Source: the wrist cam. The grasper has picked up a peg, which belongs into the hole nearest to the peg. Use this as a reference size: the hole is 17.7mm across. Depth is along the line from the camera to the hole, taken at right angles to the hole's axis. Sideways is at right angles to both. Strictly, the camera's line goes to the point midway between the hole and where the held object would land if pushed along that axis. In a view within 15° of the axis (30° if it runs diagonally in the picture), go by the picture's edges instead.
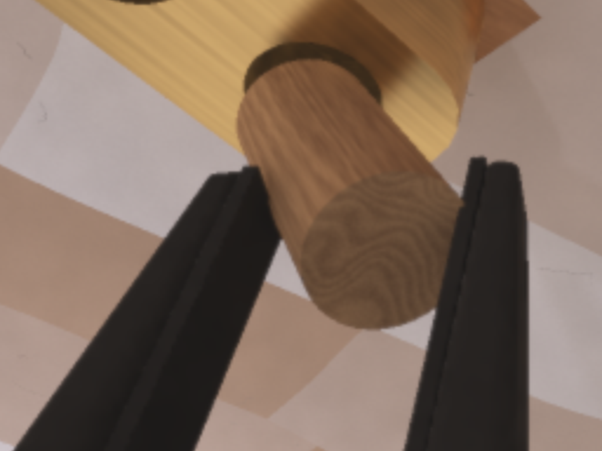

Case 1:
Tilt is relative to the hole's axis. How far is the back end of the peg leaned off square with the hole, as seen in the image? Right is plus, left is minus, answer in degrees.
16°
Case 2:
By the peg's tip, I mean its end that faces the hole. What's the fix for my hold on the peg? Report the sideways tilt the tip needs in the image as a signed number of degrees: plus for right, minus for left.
16°
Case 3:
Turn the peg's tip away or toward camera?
toward
